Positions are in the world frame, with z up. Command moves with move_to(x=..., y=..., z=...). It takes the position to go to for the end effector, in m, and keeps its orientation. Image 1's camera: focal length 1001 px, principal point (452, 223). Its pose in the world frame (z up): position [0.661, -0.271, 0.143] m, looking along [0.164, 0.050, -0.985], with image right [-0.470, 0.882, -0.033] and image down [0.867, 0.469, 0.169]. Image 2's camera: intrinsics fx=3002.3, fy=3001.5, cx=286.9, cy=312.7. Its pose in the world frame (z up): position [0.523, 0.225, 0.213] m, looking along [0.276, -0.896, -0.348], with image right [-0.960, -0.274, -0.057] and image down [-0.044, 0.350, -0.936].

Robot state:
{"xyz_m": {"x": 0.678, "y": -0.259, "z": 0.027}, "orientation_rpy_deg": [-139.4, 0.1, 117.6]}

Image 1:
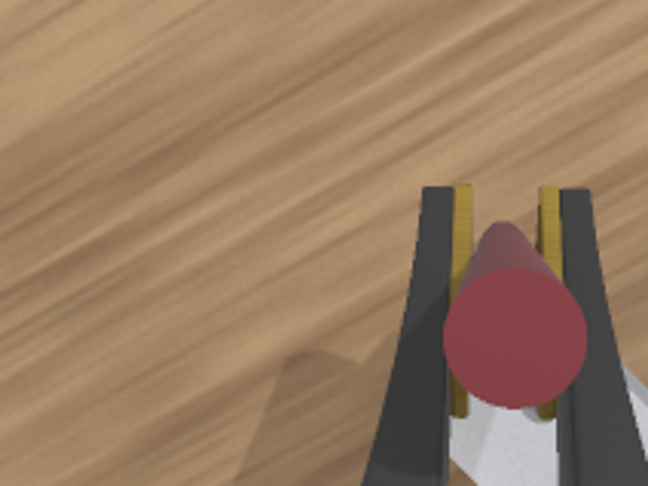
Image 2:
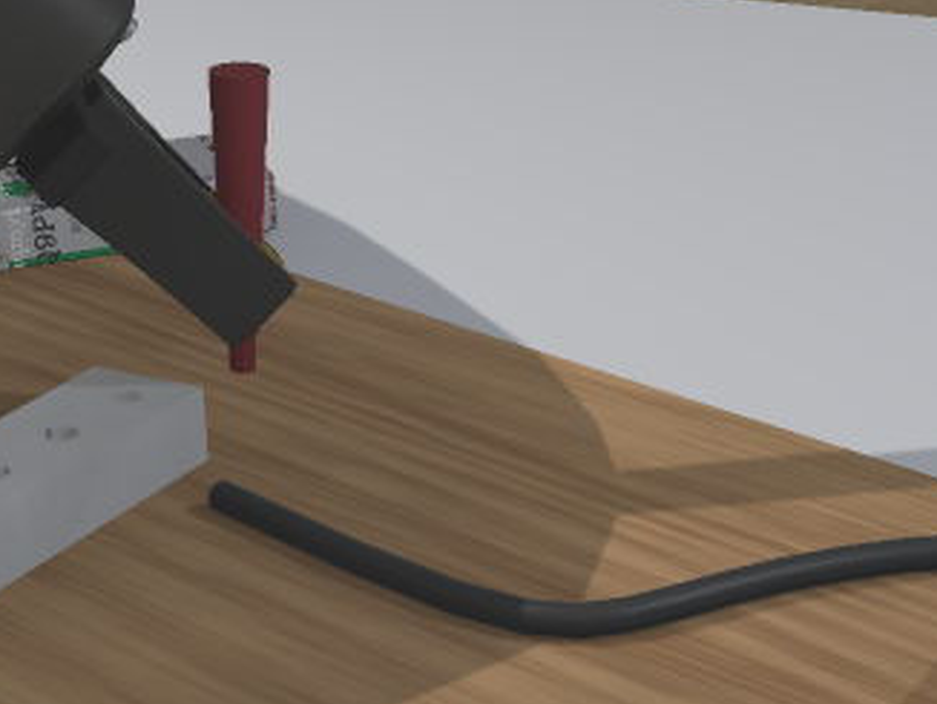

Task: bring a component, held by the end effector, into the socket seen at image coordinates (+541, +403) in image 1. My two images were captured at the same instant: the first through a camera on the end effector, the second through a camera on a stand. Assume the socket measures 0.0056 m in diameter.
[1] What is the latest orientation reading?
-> [-139.4, 0.1, 117.6]
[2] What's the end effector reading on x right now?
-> 0.678 m
